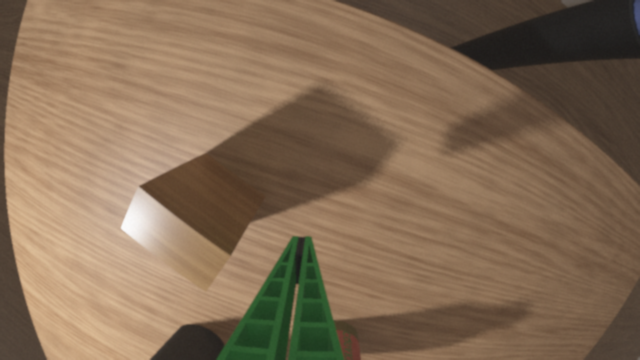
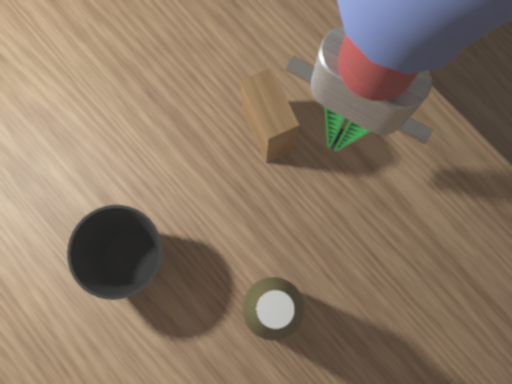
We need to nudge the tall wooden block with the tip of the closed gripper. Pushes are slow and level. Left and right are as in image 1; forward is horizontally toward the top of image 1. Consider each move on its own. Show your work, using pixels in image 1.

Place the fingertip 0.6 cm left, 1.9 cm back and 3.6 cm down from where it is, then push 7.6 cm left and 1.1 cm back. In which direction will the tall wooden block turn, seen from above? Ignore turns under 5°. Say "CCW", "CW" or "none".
Center of mass: (203, 210)
Path: (297, 249) to (192, 258)
Looking along the push, its line passes 3.1 cm left of the center of mass.
Pushing on the left turns it clockwise.
Answer: CW

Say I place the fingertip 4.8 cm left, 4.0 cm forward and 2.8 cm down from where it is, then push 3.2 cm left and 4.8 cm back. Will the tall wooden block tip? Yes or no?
Center of mass: (203, 210)
Path: (222, 163) to (185, 235)
The push is 7.0 cm up, and the edge of the base is 1.6 cm past the center of mass.
Tipping takes table friction over about 0.2, and most tables have more.
Answer: Yes

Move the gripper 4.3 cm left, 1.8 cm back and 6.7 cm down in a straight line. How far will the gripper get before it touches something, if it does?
Path of the gripper's tip: (302, 250) to (253, 227)
Height above the table: 9.7 cm to 3.0 cm
After 5.2 cm, a finger hits the tall wooden block at (230, 255).
Answer: About 5.2 cm
